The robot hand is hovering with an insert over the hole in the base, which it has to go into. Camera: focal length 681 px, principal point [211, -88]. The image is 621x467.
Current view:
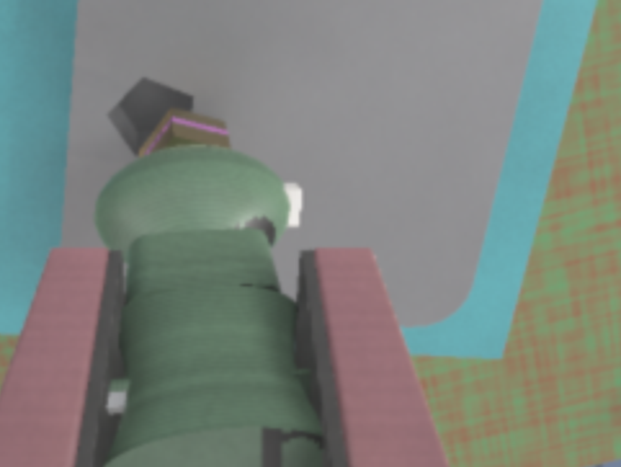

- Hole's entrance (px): [153, 118]
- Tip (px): [186, 143]
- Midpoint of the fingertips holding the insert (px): [211, 304]
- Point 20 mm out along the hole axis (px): [148, 196]
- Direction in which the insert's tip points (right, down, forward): [-0.09, -0.19, 0.98]
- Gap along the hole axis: 4 mm
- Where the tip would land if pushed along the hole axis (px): [185, 131]
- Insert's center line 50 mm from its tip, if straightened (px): [192, 459]

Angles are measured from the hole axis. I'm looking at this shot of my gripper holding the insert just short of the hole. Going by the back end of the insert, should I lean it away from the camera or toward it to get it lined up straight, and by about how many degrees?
Away from the camera, 4°

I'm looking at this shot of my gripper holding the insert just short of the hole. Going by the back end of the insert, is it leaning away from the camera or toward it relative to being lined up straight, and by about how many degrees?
Toward the camera, 4°

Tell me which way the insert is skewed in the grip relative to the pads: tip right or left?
Left

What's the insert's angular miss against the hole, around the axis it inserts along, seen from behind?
6 degrees counterclockwise

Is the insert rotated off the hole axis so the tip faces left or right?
Left

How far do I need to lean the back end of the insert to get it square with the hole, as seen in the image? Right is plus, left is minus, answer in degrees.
-3°

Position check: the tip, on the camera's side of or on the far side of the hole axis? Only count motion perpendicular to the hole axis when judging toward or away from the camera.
Far side

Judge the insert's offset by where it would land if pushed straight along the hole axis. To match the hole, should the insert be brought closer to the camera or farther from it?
Closer
